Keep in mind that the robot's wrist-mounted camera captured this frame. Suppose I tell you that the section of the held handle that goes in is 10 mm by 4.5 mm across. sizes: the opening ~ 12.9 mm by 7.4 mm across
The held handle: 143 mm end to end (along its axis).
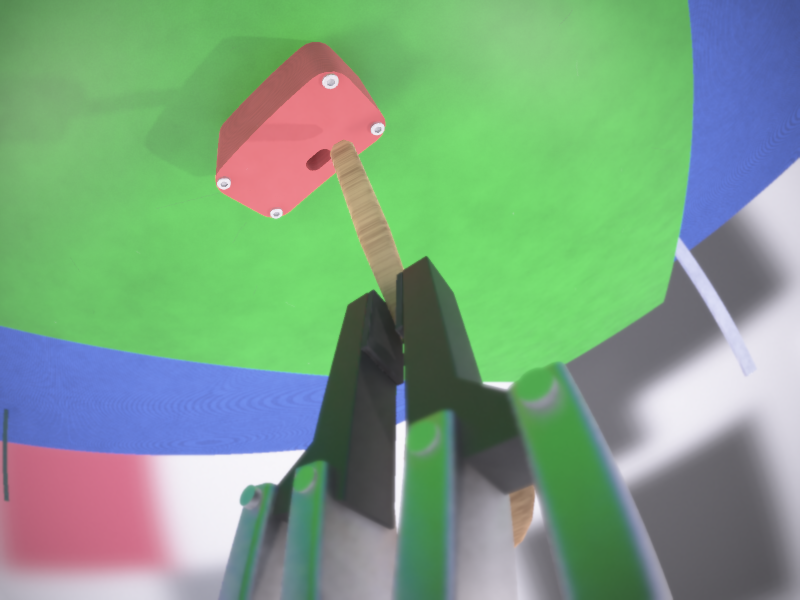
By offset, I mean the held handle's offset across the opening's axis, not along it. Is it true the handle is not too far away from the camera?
Yes
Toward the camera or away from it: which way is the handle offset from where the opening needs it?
Toward
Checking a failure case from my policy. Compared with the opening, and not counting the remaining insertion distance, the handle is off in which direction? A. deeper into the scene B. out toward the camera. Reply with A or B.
B
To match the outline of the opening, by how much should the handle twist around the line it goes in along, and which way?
Anticlockwise, 12.7°.
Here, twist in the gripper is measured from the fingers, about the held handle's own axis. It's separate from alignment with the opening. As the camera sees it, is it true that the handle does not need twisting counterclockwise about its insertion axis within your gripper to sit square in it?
No
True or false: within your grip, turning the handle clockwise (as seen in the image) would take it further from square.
True
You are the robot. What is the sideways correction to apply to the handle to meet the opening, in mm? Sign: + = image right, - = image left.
-10.0 mm
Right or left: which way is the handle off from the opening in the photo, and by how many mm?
Right, 10.0 mm
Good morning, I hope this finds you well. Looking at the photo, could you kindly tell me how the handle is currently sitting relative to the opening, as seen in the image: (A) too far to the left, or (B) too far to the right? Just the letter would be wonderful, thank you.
B
